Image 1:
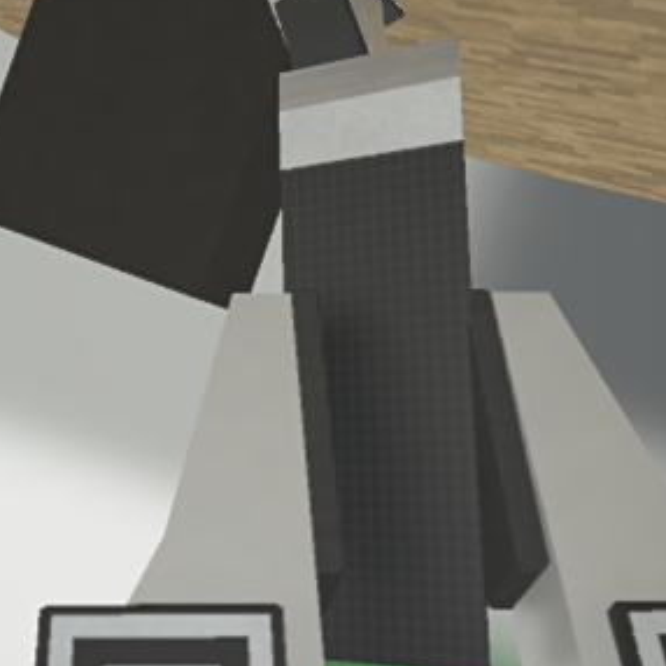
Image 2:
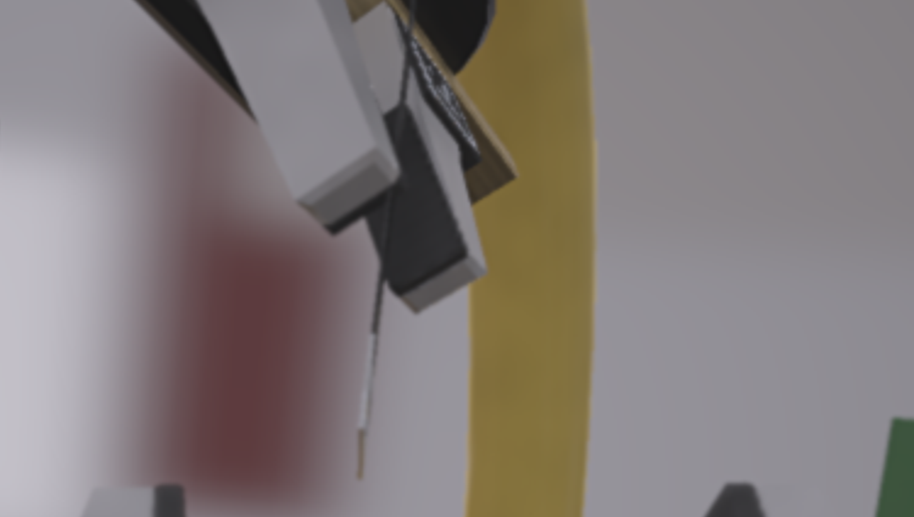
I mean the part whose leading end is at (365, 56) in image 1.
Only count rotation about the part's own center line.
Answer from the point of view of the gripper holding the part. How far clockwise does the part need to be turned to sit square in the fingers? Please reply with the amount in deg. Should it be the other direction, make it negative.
30

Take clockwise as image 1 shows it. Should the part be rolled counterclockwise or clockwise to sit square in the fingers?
Clockwise

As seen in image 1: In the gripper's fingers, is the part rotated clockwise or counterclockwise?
Counterclockwise

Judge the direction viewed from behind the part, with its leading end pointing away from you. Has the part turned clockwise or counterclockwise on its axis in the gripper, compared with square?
Counterclockwise
